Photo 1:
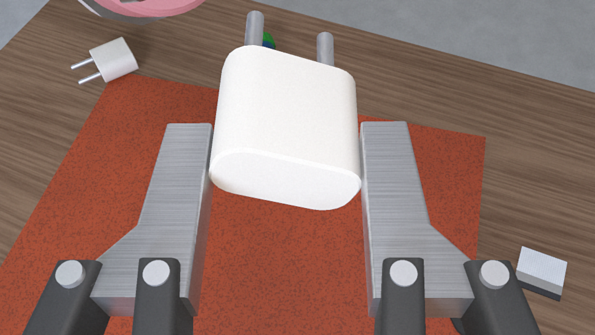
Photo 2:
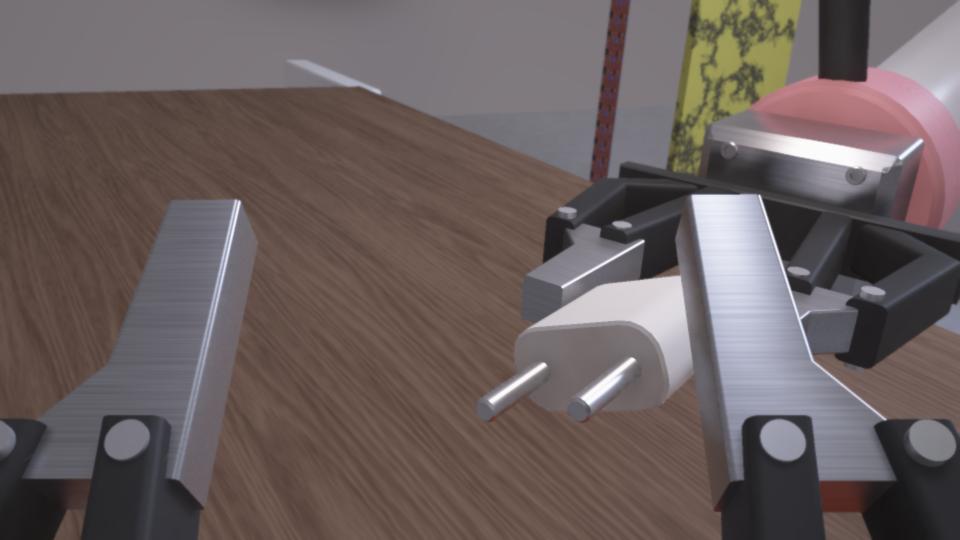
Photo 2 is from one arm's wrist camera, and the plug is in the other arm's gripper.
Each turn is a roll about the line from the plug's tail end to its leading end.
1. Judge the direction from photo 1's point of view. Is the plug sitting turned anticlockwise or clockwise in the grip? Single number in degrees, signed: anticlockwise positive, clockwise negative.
-22
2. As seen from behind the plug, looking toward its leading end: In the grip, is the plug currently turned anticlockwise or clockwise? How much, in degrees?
clockwise, 22 degrees
